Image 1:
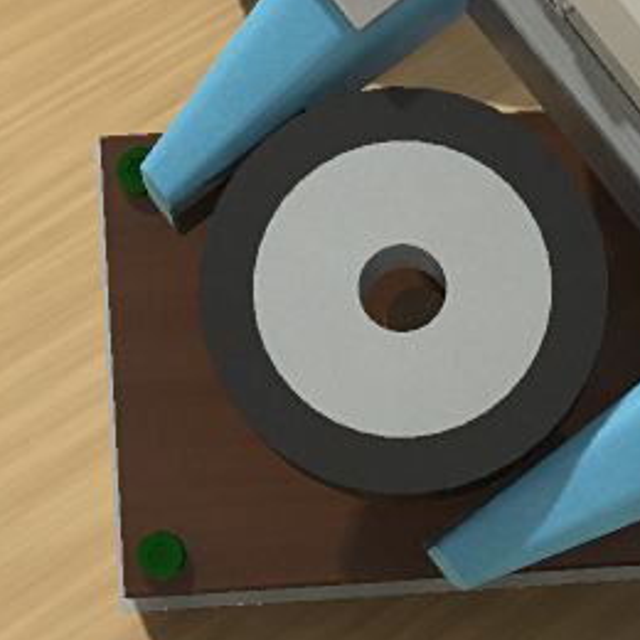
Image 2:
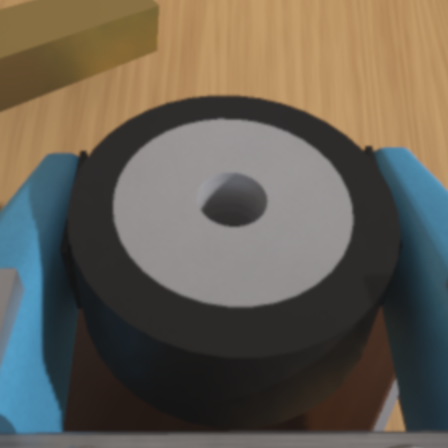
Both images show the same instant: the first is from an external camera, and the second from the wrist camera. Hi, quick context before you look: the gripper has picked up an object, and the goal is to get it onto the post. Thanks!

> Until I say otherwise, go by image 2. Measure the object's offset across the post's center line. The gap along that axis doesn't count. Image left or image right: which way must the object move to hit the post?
Image left

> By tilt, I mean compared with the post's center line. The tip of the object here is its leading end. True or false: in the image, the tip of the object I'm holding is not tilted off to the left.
False

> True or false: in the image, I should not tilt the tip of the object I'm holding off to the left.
True

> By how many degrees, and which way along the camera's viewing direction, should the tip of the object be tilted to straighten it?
2° away from the camera

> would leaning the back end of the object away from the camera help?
no
